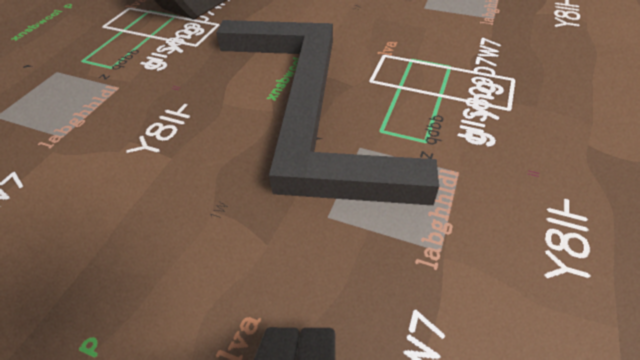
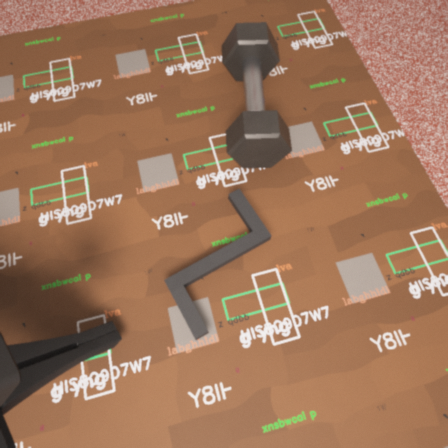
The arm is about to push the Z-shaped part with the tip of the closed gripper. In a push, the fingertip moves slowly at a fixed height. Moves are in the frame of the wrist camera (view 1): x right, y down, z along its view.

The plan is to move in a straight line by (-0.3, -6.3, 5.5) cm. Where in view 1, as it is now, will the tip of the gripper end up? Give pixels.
(300, 154)

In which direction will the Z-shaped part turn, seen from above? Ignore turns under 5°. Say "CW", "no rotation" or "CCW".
no rotation

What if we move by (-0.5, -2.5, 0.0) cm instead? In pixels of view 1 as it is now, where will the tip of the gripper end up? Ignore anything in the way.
(282, 271)

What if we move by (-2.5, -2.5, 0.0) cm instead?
(217, 271)

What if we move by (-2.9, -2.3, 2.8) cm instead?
(225, 260)
